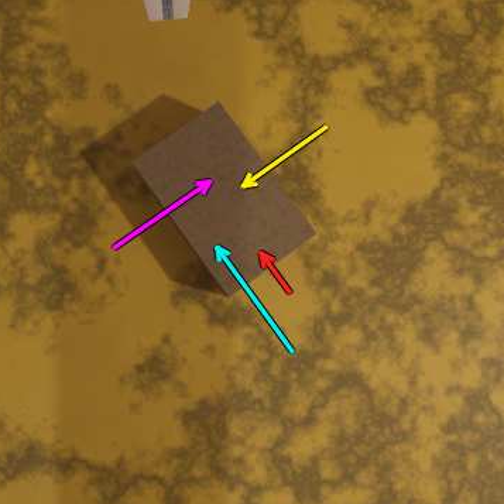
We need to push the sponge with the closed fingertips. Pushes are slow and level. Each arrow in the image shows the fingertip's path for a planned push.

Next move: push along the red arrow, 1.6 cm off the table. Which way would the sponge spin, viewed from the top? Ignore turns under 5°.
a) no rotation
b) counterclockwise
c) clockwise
a
